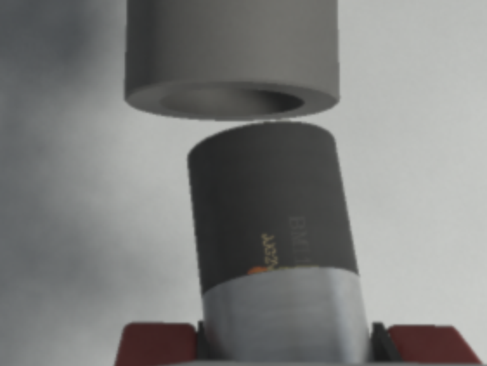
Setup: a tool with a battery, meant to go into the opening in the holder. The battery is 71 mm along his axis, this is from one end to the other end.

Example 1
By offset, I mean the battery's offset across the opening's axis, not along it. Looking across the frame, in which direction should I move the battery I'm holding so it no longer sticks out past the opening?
To the left.
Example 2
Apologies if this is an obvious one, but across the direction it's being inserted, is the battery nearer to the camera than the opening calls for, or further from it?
nearer
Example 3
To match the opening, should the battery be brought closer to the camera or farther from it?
Farther
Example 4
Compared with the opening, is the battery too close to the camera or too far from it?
Too close
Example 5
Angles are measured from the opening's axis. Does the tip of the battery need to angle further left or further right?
Further right
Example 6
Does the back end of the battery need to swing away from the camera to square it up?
Yes
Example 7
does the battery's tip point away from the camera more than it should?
yes
